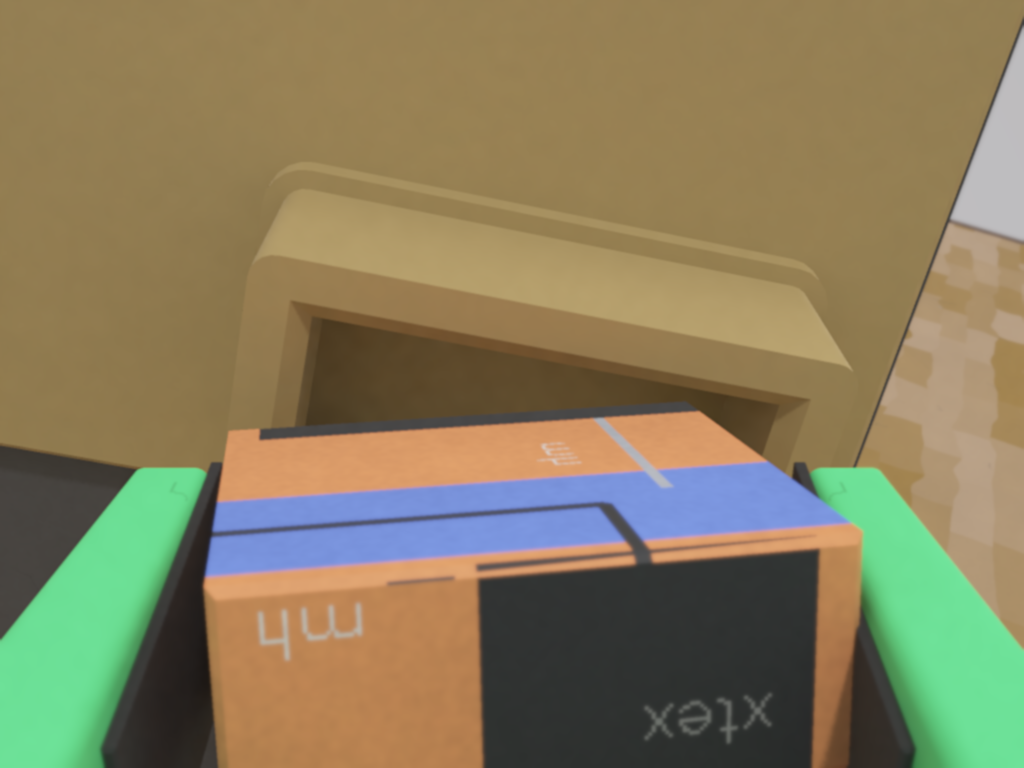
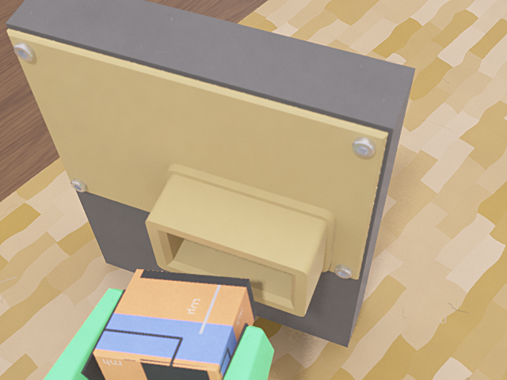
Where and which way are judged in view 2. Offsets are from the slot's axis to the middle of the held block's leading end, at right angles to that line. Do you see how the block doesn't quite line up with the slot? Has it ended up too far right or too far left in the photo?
It's ended up too far left.

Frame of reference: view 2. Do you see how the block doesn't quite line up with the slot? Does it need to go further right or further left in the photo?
It needs to go further right.

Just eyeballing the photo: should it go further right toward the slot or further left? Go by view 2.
It should go further right.

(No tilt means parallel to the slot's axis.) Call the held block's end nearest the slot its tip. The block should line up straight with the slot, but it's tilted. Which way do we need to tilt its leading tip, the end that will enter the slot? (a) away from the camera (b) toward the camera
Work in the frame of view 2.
b

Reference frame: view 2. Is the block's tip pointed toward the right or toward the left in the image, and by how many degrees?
Toward the left, 2°

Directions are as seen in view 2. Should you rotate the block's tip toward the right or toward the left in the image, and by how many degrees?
Toward the right, 2°

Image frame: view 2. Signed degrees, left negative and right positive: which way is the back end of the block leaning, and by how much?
+2°

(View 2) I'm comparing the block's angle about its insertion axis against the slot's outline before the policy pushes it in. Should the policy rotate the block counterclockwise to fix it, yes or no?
No.

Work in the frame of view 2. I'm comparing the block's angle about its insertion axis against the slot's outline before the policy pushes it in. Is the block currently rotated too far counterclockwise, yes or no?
Yes.
